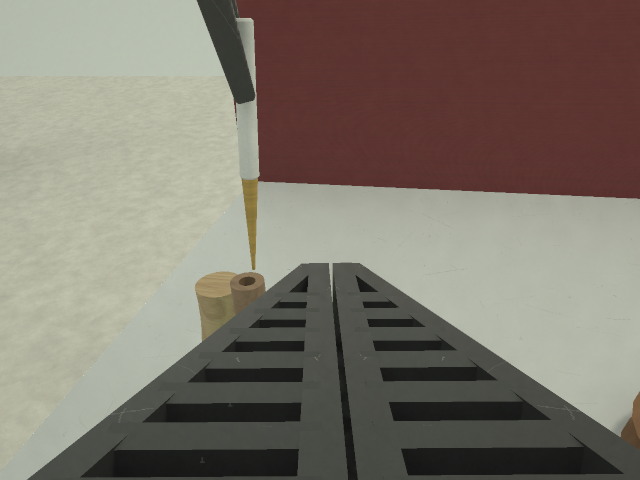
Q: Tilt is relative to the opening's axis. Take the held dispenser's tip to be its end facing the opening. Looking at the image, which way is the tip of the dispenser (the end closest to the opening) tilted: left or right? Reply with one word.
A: left
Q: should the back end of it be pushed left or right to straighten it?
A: left
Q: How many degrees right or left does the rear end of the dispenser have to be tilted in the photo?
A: 4° left.
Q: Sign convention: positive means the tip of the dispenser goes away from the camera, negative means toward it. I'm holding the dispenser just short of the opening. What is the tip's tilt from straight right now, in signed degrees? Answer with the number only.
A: -4
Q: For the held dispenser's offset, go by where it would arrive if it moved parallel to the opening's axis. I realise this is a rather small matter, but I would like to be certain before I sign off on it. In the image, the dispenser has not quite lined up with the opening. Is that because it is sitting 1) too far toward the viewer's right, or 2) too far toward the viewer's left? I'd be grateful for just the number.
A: 1
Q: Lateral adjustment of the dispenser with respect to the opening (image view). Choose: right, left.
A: Left
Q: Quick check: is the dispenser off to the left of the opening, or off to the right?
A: It's off to the right.
